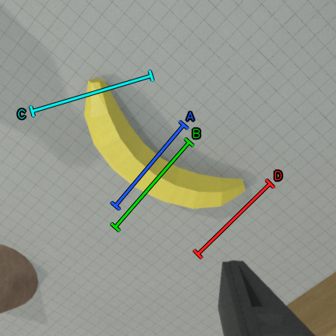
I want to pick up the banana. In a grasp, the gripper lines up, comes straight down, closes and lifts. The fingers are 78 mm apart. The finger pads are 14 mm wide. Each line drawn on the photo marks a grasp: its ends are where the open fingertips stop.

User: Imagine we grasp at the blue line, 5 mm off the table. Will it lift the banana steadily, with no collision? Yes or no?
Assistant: Yes
